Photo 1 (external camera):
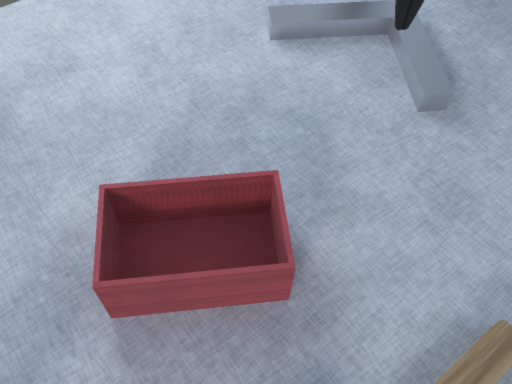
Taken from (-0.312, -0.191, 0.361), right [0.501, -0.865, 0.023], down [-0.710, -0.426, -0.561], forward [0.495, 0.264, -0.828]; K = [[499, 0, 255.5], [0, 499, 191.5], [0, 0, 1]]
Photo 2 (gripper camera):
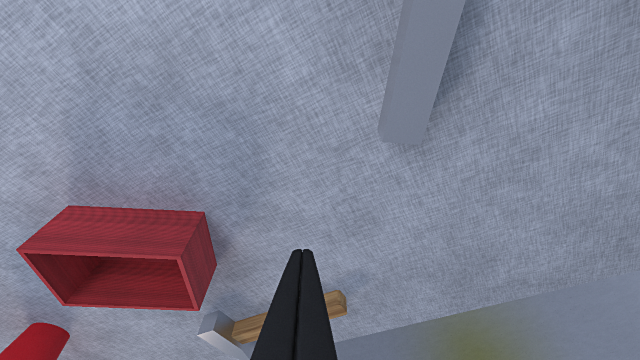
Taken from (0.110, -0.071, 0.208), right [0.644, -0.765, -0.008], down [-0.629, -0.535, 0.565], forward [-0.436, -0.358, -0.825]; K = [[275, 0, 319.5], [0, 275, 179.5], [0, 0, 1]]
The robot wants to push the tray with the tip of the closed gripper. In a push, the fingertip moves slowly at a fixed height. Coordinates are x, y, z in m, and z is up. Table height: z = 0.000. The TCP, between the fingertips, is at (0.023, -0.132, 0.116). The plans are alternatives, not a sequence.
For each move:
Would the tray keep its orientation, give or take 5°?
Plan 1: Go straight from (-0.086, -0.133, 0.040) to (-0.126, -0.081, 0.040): No
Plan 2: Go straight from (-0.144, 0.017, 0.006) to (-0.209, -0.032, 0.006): No
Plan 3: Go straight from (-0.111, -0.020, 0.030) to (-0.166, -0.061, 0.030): Yes
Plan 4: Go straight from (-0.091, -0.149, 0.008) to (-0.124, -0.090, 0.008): No
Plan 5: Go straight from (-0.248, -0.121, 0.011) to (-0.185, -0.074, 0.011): Yes
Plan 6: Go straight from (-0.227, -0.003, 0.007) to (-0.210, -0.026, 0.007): Yes
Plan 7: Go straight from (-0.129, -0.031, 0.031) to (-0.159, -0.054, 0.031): Yes
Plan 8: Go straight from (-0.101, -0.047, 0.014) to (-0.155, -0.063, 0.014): Yes
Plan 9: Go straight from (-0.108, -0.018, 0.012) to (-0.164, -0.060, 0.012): Yes
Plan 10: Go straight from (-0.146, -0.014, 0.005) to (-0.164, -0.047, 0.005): Yes
